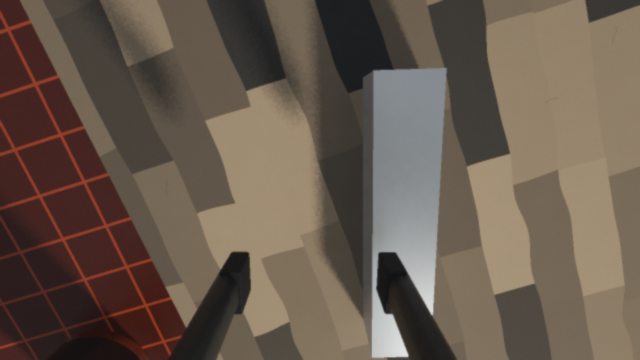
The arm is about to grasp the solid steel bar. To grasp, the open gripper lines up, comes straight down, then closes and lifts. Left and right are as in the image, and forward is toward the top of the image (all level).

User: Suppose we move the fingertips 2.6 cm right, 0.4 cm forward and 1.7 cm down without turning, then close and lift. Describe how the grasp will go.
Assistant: A finger hits the solid steel bar on the way in.
